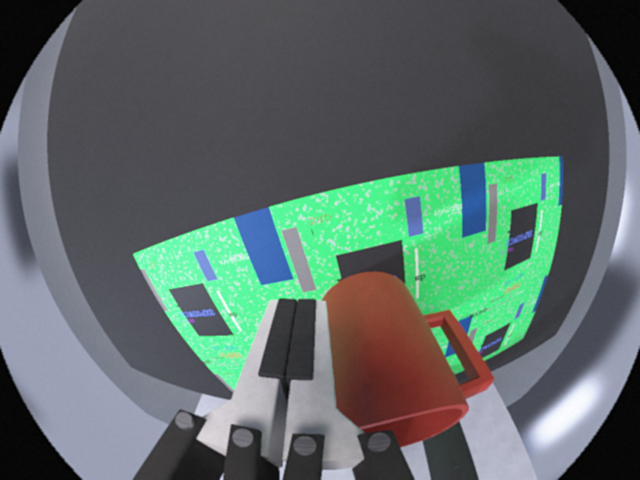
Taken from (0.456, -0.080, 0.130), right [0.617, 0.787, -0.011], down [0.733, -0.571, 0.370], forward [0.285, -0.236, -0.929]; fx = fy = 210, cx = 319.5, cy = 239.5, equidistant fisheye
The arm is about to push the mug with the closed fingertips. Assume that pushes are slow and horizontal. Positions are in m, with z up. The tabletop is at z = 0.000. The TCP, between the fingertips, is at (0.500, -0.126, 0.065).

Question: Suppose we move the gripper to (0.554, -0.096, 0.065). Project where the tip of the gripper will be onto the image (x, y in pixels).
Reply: (413, 349)

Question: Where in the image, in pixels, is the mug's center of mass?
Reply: (385, 354)

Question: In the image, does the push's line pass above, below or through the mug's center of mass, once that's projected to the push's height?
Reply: Above it

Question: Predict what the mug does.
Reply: It slides, and turns clockwise by about 35° (seen from above).

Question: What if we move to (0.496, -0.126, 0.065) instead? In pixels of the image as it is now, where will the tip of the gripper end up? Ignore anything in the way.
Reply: (293, 316)

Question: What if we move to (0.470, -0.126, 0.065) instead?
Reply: (248, 274)
